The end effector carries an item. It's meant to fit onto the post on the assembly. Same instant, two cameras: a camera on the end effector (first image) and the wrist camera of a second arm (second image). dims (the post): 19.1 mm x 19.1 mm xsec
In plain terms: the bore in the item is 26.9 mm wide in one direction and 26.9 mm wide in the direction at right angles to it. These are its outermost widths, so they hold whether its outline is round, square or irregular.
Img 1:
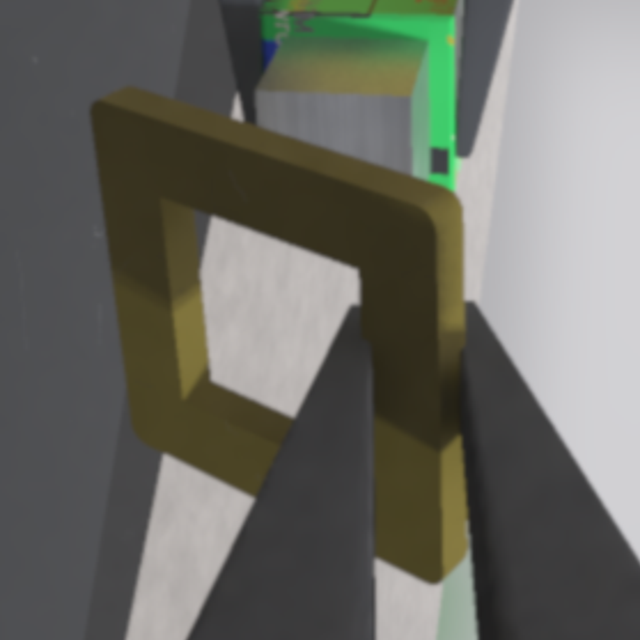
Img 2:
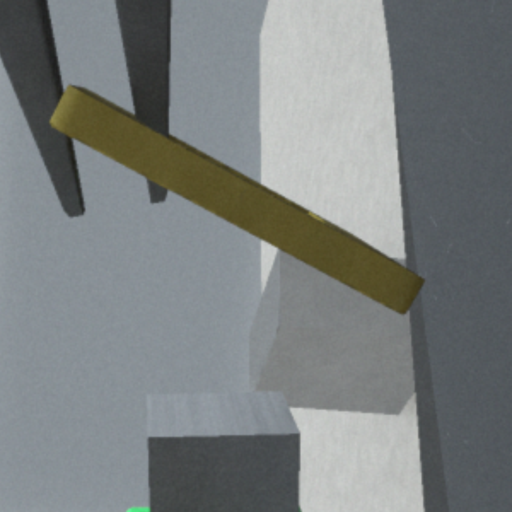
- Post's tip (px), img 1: (335, 164)
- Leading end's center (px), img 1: (292, 320)
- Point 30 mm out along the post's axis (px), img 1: (287, 291)
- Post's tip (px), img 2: (219, 412)
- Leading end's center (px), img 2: (218, 205)
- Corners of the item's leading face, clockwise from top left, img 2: (46, 124), (70, 117), (338, 261), (408, 319)
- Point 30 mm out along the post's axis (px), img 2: (218, 184)
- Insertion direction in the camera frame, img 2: [0.01, 0.96, 0.28]
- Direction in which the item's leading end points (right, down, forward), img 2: [-0.47, 0.86, 0.20]
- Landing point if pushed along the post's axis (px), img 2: (219, 400)
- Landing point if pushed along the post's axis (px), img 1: (334, 205)
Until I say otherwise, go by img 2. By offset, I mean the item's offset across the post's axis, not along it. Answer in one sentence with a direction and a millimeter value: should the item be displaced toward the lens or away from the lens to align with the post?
It should be displaced 5.7 mm toward the lens.
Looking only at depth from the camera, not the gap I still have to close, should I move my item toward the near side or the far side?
Toward the near side.
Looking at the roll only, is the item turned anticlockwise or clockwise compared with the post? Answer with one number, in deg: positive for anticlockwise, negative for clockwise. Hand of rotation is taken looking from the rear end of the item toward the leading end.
0
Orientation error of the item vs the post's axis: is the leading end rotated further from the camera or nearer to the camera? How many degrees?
Nearer, 4°
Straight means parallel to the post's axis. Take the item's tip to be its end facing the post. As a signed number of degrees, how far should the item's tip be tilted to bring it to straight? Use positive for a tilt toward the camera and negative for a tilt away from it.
-4°
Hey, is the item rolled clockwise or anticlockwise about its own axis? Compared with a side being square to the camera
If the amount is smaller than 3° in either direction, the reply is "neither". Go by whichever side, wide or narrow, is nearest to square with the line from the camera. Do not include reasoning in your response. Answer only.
Anticlockwise
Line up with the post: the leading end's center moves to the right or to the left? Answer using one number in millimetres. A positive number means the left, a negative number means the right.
0.0
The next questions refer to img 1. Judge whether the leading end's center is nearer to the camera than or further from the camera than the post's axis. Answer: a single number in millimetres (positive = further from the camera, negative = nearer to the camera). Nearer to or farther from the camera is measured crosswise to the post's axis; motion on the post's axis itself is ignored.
+5.5
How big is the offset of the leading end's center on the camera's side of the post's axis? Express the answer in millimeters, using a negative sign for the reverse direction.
-5.5
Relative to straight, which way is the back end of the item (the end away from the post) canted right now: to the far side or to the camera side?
Far side
